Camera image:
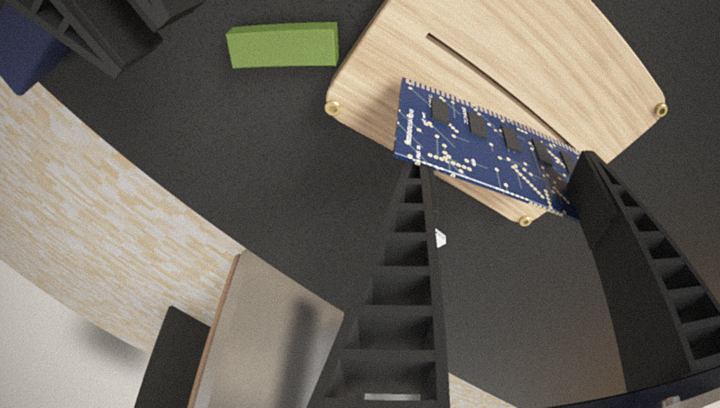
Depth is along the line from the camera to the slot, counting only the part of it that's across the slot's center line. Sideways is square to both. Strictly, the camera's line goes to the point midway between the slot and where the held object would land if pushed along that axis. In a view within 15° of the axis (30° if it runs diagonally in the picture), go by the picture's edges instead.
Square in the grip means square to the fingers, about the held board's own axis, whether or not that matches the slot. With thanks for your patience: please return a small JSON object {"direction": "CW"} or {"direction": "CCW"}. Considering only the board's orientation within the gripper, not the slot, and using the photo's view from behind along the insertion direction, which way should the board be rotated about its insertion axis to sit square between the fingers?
{"direction": "CCW"}
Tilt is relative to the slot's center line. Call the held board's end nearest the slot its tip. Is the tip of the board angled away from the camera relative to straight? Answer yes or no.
yes
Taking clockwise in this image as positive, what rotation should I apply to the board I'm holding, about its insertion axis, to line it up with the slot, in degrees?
+14.9°
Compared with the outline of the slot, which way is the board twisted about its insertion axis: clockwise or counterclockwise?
It's twisted counterclockwise.
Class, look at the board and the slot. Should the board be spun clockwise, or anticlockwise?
clockwise
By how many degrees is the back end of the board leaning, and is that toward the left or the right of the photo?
1.6°, toward the left.
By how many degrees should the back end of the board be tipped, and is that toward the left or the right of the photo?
1.6°, toward the right.
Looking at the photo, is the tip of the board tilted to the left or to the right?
To the right.
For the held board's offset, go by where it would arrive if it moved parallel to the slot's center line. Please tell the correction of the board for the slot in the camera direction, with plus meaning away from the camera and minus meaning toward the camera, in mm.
-2.5 mm
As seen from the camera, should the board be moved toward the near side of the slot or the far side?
near
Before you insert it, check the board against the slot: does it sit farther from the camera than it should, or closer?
Farther
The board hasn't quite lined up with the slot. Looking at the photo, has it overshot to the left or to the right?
It has overshot to the left.
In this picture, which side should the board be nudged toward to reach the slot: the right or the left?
It should be nudged toward the right.
